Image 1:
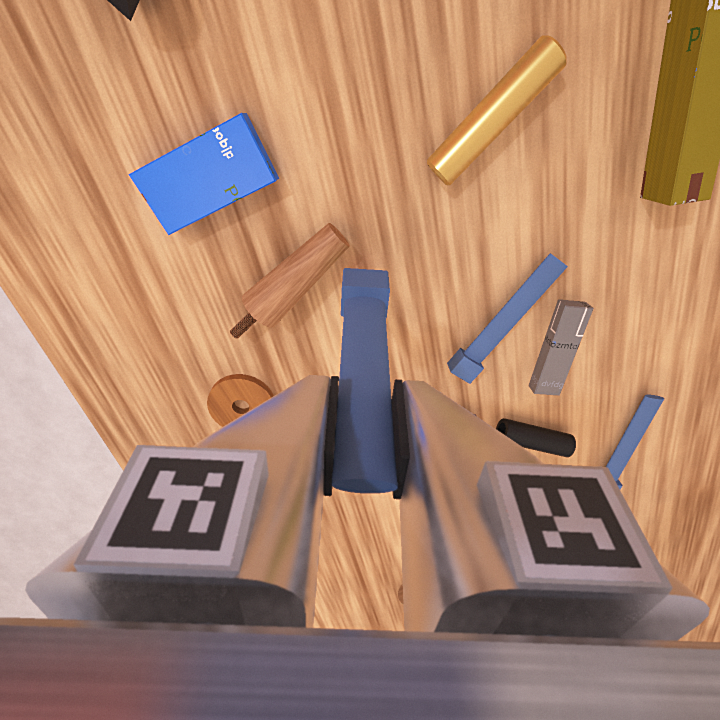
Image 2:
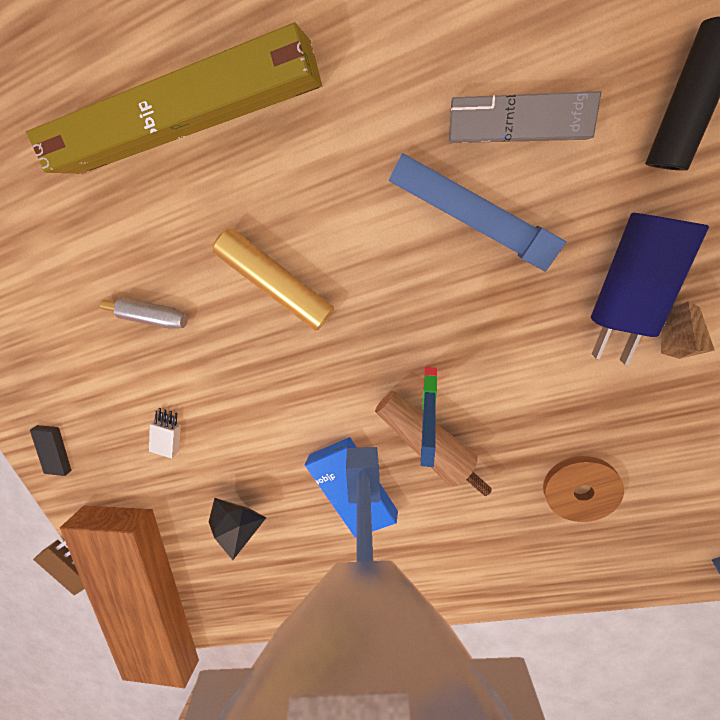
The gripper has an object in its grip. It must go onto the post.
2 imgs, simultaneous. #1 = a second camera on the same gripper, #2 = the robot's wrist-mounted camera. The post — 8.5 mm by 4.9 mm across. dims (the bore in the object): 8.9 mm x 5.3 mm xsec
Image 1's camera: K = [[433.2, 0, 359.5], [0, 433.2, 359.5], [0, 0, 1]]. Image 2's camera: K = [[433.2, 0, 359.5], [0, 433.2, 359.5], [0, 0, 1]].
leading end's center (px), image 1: [364, 283]
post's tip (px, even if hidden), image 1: [361, 339]
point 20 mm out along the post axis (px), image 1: [363, 366]
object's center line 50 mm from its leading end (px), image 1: [364, 384]
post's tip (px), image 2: [427, 457]
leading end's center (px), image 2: [362, 463]
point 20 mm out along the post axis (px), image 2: [426, 492]
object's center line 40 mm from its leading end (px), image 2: [364, 551]
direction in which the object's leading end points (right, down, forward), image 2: [-0.01, -0.39, 0.92]
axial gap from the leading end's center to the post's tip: 5.5 mm
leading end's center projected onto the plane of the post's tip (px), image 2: [365, 455]
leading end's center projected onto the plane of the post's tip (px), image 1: [364, 278]
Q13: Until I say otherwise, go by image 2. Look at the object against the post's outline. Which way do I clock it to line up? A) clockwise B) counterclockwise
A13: A
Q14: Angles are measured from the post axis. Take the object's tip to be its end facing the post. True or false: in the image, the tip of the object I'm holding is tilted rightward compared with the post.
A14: False
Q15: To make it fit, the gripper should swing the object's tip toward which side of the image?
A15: Right
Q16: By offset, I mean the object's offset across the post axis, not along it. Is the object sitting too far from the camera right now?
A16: Yes
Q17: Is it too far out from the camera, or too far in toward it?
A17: Too far out from the camera, 3.8 mm.
